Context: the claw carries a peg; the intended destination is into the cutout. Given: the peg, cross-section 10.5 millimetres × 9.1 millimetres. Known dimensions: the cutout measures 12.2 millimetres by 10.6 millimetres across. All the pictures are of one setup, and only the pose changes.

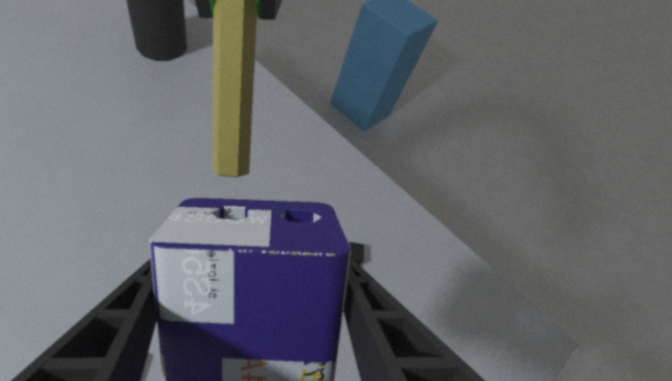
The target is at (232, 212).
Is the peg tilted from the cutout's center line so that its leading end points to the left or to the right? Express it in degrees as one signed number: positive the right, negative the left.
-2
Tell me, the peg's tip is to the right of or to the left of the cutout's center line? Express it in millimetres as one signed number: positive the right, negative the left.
0
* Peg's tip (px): (230, 173)
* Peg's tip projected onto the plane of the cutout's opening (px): (230, 210)

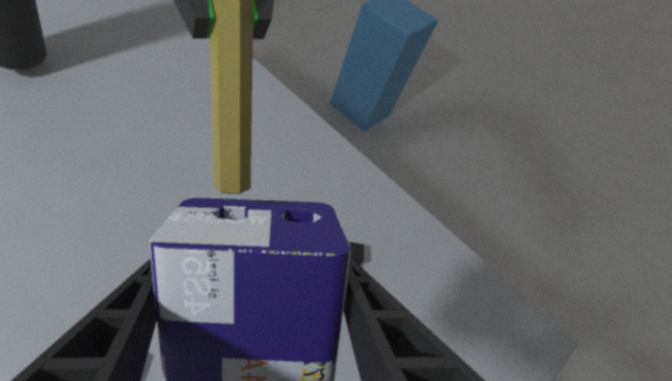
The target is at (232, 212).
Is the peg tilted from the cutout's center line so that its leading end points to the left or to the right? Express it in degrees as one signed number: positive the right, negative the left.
0
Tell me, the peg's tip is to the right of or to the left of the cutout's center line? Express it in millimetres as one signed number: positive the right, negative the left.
0
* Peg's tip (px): (232, 189)
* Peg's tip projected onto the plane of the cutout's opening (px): (232, 210)

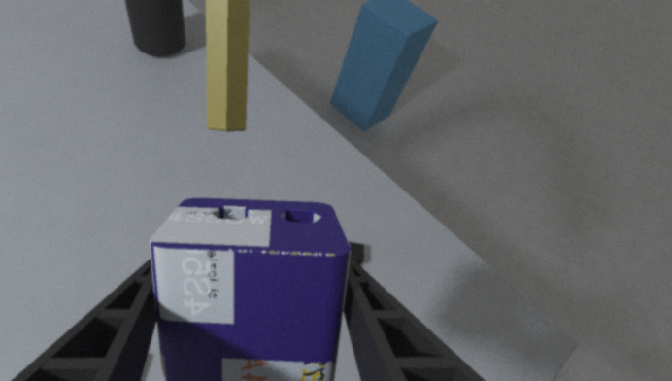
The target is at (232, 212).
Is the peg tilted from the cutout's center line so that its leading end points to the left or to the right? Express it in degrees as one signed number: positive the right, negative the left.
-1
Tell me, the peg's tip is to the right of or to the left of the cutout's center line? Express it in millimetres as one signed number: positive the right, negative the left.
-1
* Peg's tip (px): (226, 129)
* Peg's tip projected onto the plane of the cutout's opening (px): (227, 222)

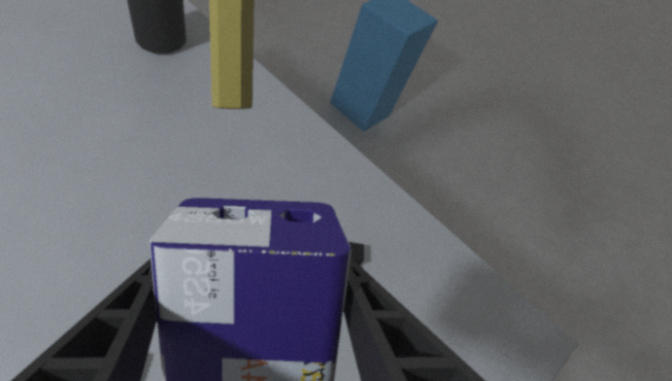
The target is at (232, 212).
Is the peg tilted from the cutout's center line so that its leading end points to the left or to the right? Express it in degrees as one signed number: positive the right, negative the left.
0
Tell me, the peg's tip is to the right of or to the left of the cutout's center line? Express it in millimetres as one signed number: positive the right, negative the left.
0
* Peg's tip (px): (232, 108)
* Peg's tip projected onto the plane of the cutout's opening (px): (232, 212)

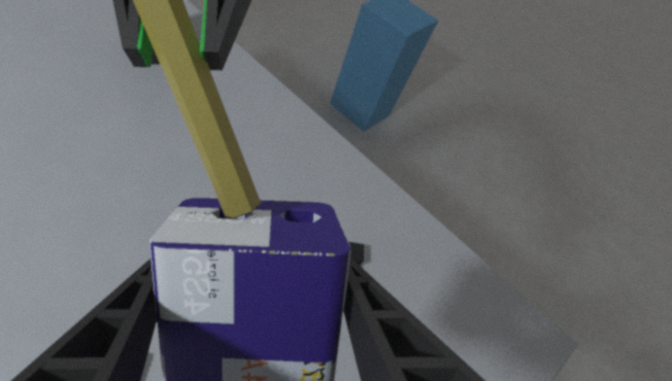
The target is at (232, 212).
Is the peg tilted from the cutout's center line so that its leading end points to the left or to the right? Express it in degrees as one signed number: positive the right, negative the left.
22
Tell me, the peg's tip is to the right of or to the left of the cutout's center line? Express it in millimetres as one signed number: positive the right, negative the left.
3
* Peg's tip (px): (243, 210)
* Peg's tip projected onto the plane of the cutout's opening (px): (243, 217)

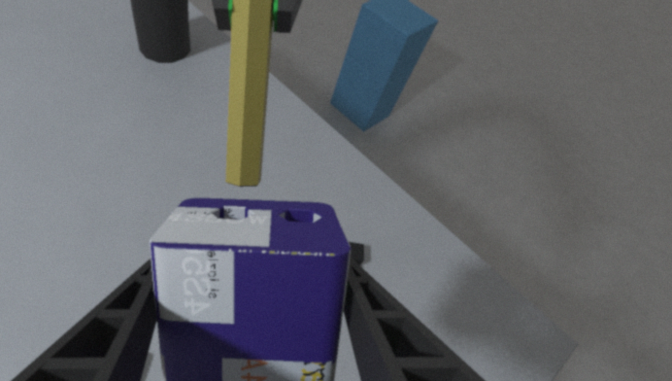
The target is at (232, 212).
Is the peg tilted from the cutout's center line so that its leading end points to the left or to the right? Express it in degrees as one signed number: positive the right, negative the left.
-3
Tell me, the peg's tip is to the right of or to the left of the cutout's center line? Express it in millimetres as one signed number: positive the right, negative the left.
3
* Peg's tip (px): (243, 182)
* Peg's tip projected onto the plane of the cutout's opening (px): (243, 211)

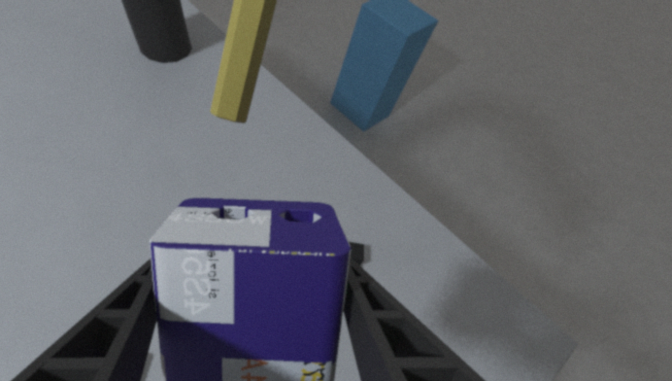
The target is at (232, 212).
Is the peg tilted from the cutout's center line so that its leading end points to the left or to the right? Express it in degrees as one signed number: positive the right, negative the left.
-14
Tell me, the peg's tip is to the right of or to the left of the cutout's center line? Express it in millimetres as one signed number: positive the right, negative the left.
-1
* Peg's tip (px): (227, 118)
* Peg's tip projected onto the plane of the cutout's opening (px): (228, 203)

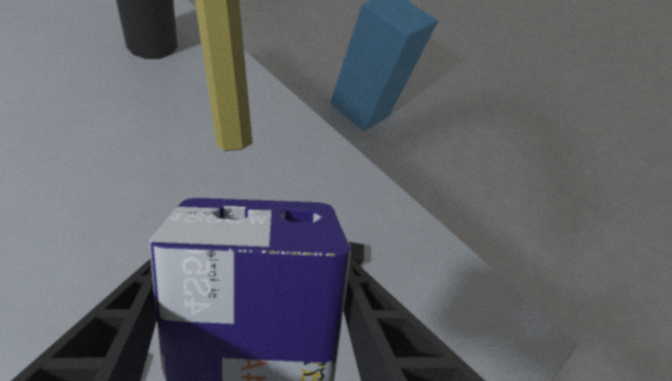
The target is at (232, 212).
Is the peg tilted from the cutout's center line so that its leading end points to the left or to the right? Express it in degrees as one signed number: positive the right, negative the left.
7
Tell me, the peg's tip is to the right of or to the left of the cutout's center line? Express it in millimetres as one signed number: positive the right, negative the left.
1
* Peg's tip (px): (234, 145)
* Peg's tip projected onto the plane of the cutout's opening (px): (234, 204)
